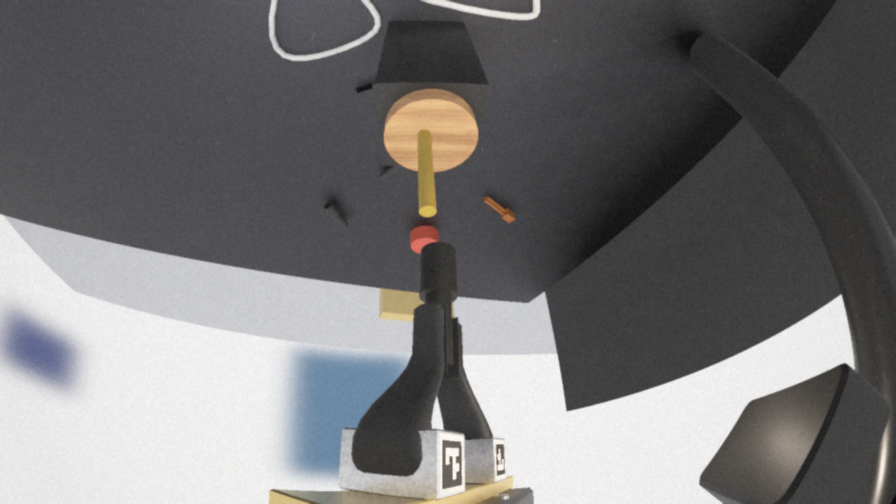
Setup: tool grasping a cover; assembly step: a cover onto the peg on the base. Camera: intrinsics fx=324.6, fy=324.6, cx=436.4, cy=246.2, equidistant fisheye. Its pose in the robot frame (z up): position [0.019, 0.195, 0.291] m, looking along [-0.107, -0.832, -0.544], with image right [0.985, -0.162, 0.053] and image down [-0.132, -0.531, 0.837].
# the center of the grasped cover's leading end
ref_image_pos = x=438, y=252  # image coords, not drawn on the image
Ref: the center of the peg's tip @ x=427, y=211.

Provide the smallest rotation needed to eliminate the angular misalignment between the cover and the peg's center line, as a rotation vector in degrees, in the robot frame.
[5, 2, 0]
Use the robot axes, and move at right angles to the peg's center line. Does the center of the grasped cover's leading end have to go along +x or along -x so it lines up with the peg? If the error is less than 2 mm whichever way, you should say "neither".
-x
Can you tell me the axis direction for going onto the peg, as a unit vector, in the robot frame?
[0.00, 0.00, -1.00]
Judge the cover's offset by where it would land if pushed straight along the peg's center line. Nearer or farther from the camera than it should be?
nearer
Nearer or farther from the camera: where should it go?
farther
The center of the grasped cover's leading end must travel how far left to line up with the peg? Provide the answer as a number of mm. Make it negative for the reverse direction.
4
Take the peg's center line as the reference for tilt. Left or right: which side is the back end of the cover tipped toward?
Left
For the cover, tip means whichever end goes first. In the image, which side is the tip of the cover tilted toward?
Right
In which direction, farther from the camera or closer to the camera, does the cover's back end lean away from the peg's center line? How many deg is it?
Closer, 4.3°
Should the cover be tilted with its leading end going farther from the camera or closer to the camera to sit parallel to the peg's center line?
Closer
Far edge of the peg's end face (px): x=428, y=216
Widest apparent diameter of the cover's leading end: 35 px
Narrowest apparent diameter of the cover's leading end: 21 px
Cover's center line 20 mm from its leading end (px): x=438, y=294
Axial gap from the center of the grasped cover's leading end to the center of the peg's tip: 25 mm
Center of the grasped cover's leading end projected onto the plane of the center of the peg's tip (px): x=435, y=206
